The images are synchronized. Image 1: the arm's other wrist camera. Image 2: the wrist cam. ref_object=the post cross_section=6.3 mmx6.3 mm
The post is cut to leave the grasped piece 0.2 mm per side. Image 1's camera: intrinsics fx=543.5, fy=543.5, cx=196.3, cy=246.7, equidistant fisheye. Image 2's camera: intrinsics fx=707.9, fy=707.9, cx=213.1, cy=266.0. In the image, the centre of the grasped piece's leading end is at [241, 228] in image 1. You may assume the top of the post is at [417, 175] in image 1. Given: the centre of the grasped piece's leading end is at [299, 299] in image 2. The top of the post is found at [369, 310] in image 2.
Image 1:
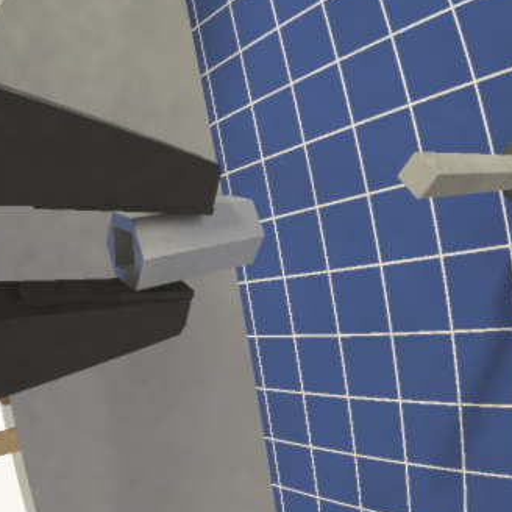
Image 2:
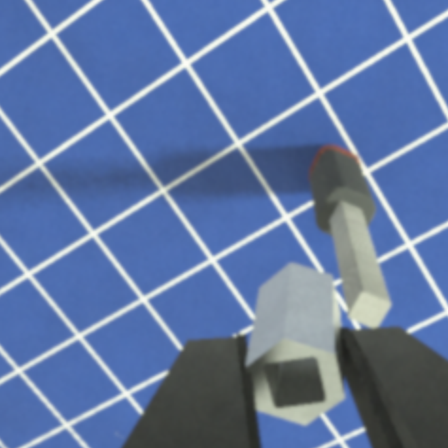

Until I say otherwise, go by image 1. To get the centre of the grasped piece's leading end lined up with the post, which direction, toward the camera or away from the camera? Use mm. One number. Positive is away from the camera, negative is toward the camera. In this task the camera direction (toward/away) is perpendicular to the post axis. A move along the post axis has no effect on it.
-21

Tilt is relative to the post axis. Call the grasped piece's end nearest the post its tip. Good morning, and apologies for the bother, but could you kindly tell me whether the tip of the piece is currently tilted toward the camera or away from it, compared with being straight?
Toward

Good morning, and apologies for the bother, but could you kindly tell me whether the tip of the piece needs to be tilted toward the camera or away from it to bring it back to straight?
Away

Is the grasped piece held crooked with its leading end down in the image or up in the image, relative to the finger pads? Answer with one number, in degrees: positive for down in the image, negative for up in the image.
-9

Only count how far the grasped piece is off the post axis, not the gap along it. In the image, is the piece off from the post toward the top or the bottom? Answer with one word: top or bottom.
bottom

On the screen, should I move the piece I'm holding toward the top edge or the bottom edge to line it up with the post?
top

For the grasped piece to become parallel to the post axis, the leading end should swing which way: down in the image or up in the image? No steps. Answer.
down

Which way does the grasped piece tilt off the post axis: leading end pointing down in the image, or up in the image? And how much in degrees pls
up, 3°
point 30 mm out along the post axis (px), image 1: [308, 180]
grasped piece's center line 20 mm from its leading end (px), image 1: [141, 247]
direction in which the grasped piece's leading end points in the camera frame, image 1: [0.83, -0.17, 0.54]
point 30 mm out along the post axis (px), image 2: [392, 402]
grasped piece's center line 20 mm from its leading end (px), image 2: [295, 369]
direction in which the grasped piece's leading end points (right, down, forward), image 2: [0.14, -0.41, 0.90]
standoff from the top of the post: 26 mm
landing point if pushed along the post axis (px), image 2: [295, 234]
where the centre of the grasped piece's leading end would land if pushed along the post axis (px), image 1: [336, 216]

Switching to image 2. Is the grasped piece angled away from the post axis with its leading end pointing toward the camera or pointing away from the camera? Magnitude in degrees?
away, 1°

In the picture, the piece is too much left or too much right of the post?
Too much left
